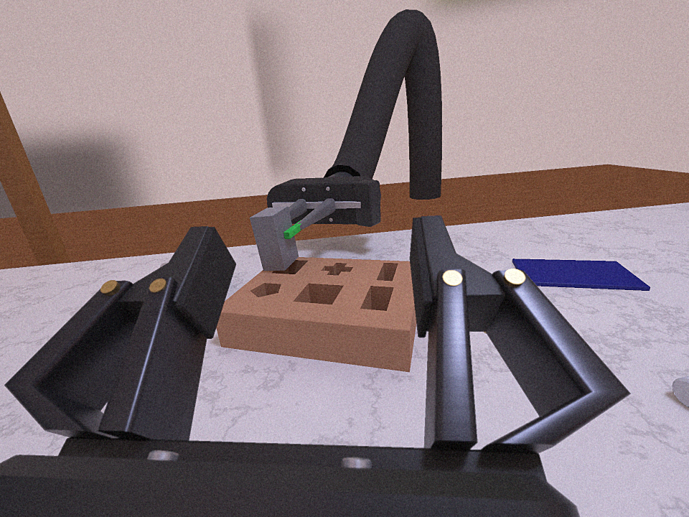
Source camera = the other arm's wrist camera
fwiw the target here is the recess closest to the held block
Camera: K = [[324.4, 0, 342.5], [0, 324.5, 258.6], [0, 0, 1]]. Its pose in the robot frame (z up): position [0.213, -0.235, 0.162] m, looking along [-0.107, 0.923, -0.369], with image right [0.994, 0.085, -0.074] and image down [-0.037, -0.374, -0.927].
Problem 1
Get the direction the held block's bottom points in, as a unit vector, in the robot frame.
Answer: [0.07, 0.02, -1.00]
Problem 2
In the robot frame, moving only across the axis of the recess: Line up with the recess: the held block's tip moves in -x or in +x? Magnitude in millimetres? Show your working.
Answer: Move right ≈ 8.6 mm, along [0.95, 0.30, 0.00]
Move away from the camera ≈ -5.0 mm, along [-0.30, 0.95, 0.00]
x: 8.6 × 0.95 + -5.0 × -0.3 = 9.7 mm
So: 9.7 mm +x
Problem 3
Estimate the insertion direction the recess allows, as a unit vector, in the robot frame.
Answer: [0.00, 0.00, -1.00]
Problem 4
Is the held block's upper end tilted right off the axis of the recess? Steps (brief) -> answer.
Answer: Bottom at (281, 263)
50 mm back along its center line: (270, 217)
If it were straight, that would be at (274, 216)
The difference has a component of 3.6 px left
At about 1.04 px/mm, that's 3.6 / 1.04 = 3.5 mm
Its upper end leans asin(3.5 / 50) = 4° that way, so its bottom points right
So: no
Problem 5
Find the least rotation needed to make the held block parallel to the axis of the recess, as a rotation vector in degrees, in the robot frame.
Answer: [-1, 4, 0]
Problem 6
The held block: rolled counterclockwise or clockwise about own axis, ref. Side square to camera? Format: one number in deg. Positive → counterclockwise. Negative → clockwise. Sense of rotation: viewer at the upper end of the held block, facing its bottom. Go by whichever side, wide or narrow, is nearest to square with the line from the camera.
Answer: -31
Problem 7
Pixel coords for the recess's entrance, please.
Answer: (290, 266)
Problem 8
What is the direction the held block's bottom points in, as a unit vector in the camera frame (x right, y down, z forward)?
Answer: [0.14, 0.92, 0.38]
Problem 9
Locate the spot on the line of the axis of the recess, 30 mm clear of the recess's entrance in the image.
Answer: (286, 239)
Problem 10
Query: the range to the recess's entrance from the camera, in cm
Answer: 33.9 cm
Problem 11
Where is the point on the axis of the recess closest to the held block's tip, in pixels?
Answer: (290, 264)
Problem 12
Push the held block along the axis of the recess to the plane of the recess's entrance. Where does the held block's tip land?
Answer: (282, 266)
